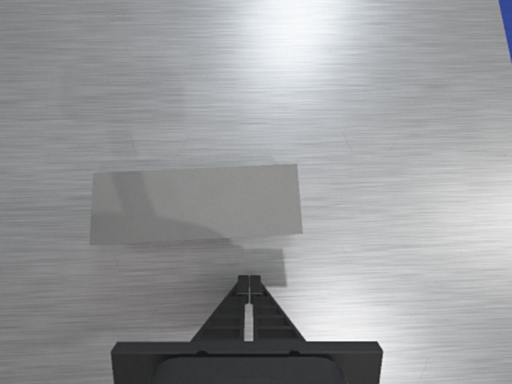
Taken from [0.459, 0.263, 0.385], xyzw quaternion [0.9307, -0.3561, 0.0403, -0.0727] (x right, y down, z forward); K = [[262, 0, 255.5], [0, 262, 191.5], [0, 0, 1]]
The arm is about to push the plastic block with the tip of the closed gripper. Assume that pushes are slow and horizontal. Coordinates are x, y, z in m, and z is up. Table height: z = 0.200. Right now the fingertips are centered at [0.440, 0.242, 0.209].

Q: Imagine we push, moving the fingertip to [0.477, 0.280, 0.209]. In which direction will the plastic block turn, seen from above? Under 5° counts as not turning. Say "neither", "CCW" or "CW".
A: CCW

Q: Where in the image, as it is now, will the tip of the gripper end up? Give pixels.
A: [253, 198]

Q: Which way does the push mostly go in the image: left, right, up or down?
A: up

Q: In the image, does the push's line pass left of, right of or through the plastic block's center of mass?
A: Right of it
